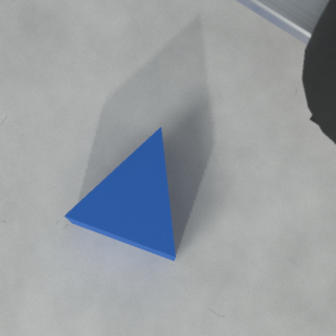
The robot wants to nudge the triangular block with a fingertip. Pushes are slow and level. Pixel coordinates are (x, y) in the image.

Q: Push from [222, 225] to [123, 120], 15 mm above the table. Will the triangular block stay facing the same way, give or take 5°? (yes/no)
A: no
